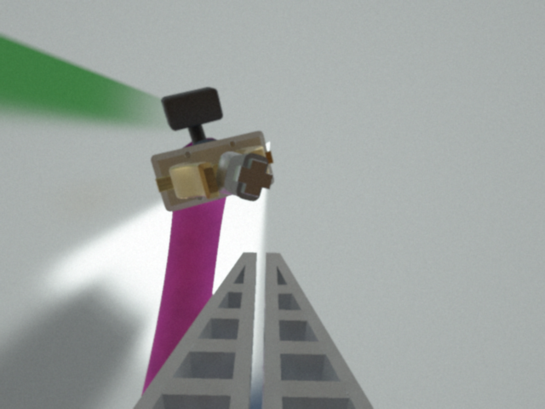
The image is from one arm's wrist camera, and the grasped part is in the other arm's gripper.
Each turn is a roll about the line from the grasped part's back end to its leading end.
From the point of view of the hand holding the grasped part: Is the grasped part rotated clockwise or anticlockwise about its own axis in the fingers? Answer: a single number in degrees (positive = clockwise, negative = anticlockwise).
-29
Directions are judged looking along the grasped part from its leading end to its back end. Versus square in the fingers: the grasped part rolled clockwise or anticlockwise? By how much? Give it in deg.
clockwise, 29 degrees
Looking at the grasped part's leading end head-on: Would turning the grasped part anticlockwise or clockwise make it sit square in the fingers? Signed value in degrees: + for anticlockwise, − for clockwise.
29
